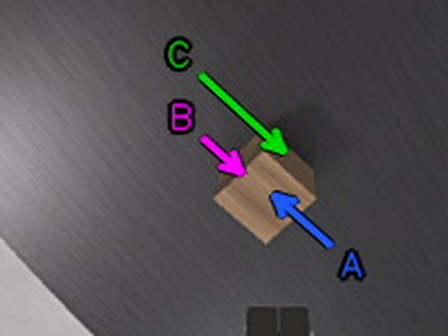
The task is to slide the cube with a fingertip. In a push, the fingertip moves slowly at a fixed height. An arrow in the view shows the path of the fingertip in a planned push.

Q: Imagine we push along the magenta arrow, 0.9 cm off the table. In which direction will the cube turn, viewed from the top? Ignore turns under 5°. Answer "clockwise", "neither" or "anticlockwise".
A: anticlockwise
